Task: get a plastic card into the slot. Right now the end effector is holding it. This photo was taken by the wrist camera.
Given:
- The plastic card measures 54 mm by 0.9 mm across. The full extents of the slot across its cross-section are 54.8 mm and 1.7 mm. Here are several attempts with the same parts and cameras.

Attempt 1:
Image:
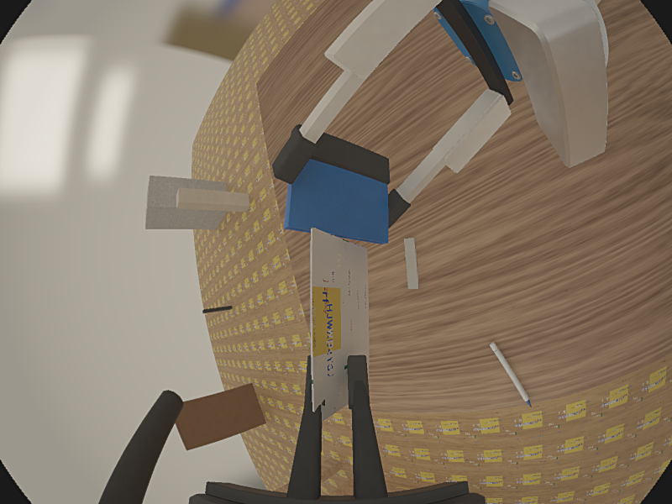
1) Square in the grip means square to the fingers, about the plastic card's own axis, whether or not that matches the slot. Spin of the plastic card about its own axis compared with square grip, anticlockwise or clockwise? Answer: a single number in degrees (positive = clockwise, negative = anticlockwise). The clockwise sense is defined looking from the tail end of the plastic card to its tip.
-31.9
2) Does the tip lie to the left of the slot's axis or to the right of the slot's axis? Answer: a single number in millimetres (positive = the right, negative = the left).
1.2
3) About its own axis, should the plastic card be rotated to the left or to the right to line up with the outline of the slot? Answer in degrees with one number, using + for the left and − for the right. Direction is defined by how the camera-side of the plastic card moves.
26.0
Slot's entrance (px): (341, 236)

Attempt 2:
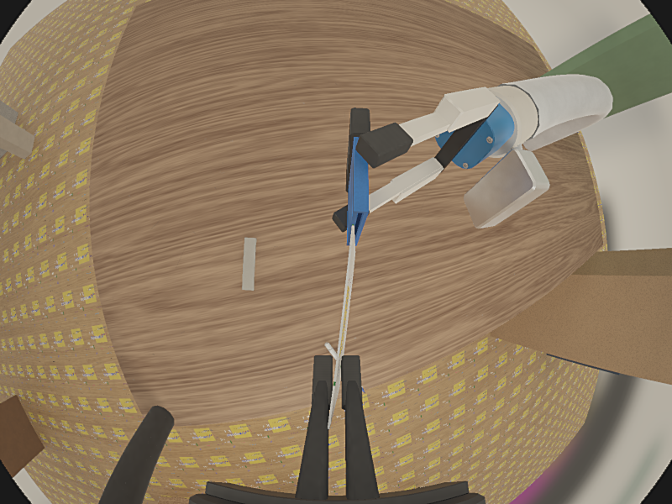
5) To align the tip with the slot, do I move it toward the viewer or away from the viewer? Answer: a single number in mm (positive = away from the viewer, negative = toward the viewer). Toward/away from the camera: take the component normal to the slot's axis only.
-4.8
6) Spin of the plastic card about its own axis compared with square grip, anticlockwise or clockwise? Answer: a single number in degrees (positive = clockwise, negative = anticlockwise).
-5.1
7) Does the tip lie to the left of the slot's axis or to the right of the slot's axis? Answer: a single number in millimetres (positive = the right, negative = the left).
-0.5
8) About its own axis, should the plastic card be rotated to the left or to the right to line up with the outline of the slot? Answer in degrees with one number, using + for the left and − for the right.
-5.1
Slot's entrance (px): (355, 232)

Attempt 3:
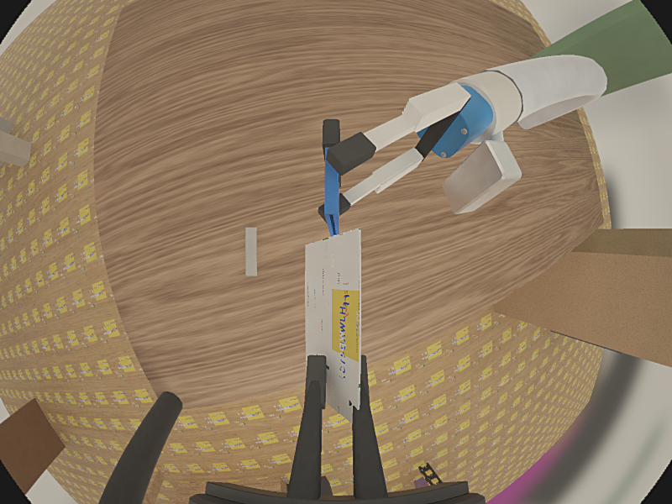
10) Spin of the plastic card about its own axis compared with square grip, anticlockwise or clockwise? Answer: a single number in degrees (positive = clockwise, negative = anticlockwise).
29.9
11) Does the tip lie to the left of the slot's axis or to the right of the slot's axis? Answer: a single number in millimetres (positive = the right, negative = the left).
-3.0
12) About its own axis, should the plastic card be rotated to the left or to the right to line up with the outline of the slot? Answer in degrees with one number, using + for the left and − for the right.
31.5
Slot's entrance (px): (333, 227)

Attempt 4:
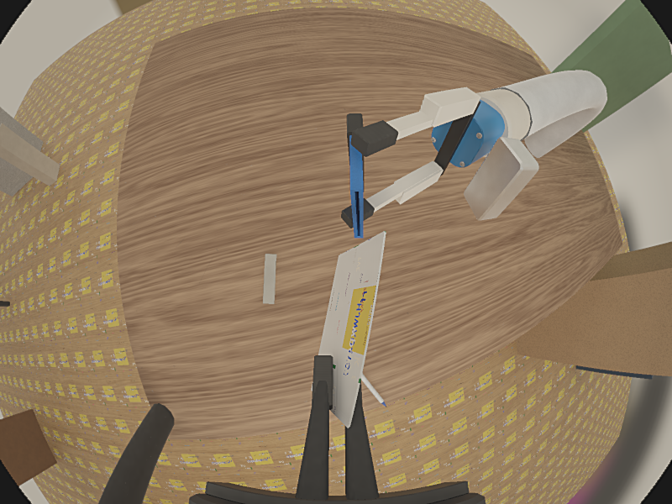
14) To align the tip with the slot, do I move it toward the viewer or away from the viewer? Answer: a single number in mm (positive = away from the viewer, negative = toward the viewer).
0.0
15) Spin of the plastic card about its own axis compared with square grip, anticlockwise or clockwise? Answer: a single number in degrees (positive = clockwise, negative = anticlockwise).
21.7
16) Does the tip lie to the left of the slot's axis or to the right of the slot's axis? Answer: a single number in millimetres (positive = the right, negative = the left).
0.0
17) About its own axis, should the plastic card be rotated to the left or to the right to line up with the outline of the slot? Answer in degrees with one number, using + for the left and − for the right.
27.6
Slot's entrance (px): (358, 218)

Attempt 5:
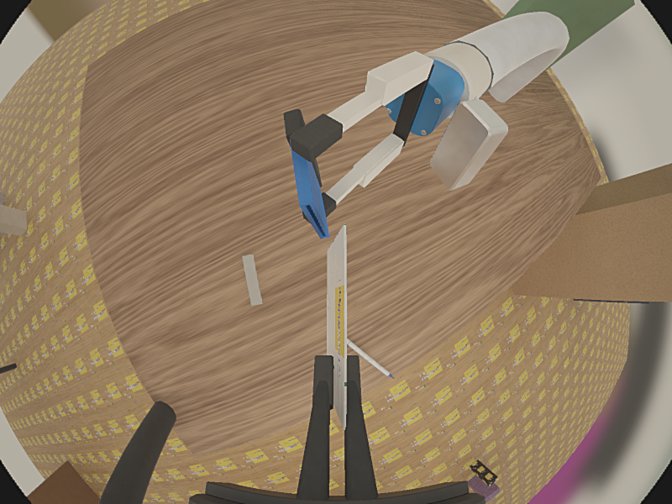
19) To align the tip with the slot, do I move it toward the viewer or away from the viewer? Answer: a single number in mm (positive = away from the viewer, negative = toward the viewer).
0.3
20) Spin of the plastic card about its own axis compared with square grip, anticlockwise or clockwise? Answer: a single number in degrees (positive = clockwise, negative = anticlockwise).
9.2
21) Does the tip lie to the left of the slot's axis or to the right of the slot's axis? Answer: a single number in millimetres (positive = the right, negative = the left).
7.1
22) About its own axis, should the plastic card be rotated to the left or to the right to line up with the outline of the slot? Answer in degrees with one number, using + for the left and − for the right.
14.4
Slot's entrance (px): (317, 224)

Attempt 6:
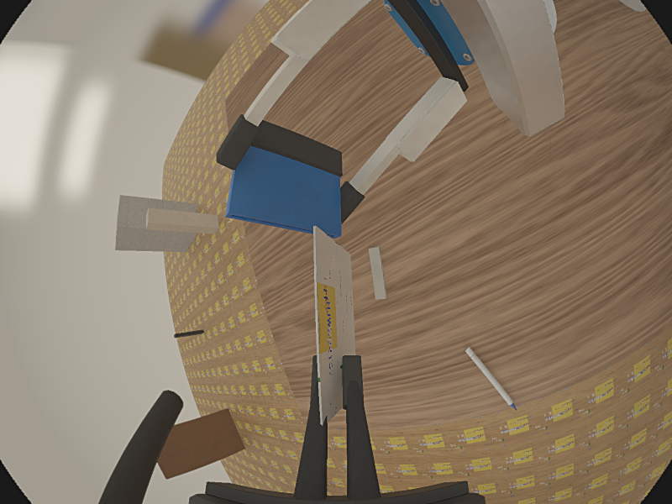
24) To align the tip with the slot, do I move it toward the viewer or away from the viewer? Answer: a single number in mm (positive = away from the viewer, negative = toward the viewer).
-16.3
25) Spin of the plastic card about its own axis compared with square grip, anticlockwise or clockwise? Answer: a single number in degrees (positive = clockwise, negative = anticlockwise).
-19.5
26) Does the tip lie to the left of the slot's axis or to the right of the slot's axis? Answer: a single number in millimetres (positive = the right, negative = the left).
23.2
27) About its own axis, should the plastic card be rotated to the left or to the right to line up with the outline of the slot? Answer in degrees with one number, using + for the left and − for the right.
32.2
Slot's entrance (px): (288, 227)

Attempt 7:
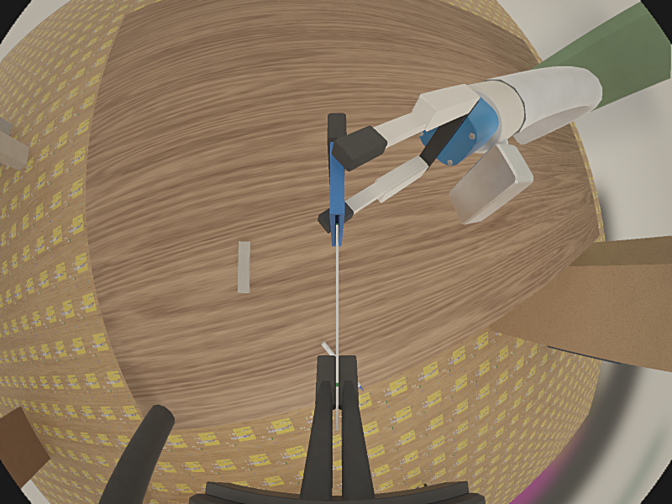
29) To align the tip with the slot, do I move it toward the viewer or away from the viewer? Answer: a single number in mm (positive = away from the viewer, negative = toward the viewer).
0.0
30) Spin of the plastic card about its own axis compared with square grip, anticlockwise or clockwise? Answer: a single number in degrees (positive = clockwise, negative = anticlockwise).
0.0
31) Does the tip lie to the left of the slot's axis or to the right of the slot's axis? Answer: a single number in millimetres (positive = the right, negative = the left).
0.0
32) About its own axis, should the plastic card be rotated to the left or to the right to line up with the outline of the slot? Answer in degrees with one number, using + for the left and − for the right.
0.0
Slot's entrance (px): (336, 233)

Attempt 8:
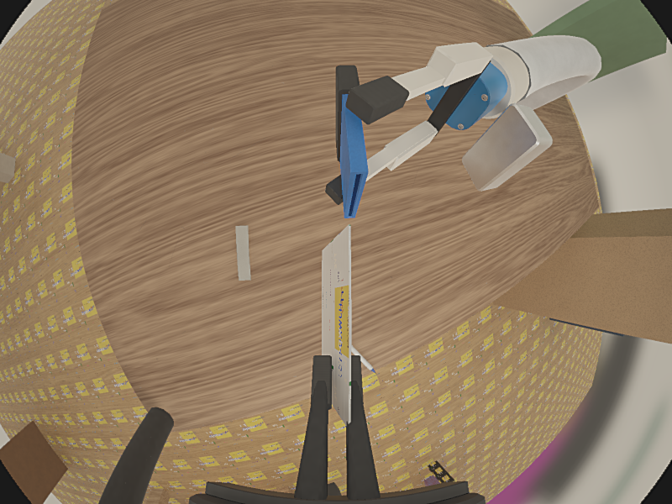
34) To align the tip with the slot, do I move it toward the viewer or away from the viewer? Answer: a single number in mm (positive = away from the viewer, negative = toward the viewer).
-19.9
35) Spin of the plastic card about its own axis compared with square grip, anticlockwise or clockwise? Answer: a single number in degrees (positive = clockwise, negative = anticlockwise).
14.6
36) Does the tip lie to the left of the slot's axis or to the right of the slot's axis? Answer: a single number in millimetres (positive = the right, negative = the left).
-10.8
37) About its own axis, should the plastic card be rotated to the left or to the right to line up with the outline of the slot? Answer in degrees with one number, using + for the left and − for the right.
14.6
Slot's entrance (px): (353, 200)
